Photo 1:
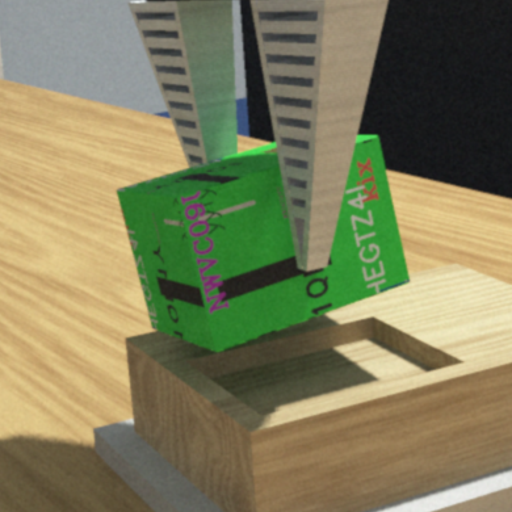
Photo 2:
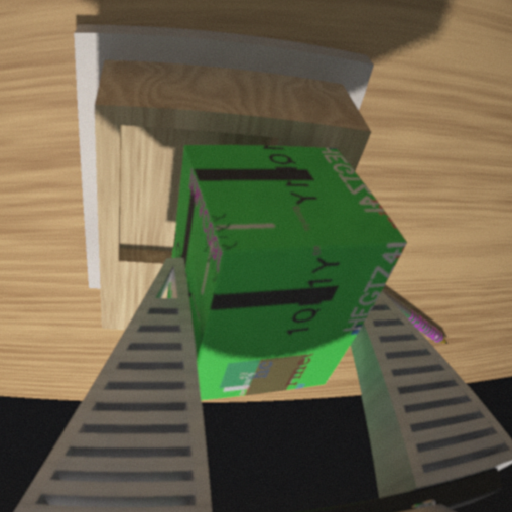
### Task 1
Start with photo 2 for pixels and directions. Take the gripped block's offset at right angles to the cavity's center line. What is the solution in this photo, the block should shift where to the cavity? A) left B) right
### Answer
A
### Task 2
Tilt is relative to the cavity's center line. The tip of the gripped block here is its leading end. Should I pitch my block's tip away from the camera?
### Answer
No.
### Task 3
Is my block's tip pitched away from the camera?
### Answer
Yes.
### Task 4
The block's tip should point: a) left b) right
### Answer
b
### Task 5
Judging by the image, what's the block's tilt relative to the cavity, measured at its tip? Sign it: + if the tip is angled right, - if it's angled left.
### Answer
-9.6°
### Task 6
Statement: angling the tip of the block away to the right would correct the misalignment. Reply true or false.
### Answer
true
